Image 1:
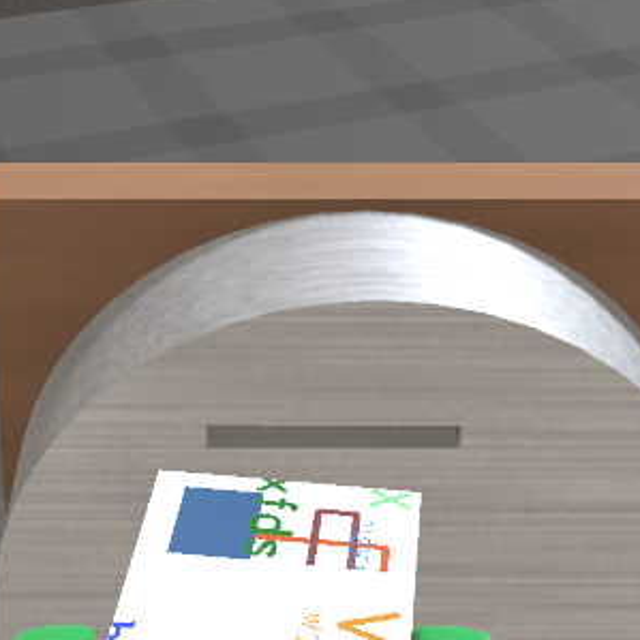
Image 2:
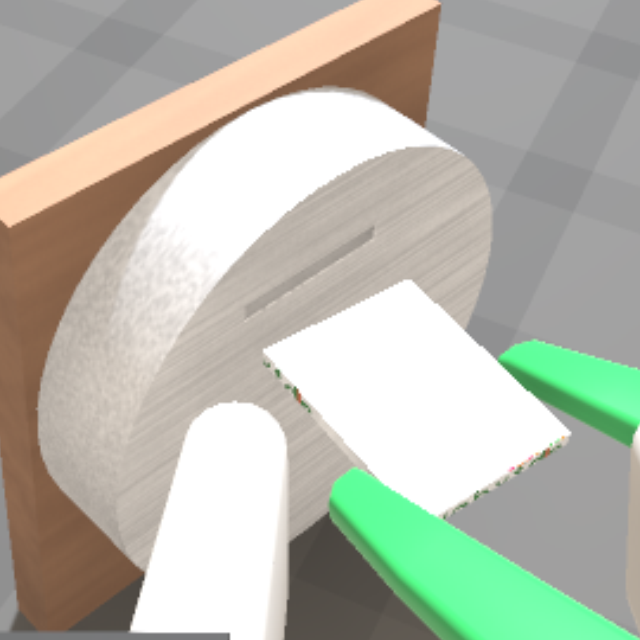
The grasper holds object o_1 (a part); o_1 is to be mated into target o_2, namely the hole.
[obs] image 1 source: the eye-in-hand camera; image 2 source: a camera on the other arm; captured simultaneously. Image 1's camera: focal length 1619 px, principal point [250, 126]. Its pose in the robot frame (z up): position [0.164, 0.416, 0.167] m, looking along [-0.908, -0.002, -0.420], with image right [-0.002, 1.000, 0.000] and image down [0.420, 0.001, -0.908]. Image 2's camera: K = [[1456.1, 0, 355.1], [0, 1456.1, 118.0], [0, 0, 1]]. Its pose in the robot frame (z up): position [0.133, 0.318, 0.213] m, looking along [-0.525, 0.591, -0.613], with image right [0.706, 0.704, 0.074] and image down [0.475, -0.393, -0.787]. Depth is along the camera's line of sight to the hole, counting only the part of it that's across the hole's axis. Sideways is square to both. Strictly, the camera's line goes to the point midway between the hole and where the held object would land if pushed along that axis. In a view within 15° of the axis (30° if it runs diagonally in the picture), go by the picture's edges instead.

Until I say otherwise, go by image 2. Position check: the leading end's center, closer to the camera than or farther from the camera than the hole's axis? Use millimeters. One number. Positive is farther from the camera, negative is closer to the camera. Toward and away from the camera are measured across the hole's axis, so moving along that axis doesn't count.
-3.6
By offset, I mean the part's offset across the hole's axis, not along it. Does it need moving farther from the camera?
Yes.
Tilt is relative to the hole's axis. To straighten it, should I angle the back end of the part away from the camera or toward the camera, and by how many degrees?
Away from the camera, 4 degrees
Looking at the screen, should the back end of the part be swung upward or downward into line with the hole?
upward
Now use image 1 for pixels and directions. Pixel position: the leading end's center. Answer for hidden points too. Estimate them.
[288, 489]
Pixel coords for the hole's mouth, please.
[333, 438]
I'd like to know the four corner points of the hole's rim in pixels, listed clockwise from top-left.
[207, 427], [460, 427], [459, 450], [207, 449]
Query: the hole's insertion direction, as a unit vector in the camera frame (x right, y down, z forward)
[0.00, -0.42, 0.91]
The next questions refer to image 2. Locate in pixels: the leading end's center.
[337, 318]
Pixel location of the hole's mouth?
[312, 271]
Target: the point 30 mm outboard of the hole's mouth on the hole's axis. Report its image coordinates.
[475, 396]
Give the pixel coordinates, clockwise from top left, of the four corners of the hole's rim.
[246, 306], [375, 225], [374, 239], [245, 320]
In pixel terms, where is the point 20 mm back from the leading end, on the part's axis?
[433, 417]
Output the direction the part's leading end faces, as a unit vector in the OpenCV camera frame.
[-0.60, -0.53, 0.60]
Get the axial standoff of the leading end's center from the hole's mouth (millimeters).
9.3
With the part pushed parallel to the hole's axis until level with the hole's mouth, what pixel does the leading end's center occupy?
[289, 280]
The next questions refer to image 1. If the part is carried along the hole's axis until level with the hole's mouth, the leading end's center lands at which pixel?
[287, 429]
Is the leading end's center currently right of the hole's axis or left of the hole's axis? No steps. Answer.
left
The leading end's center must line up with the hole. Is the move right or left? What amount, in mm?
4.5 mm right
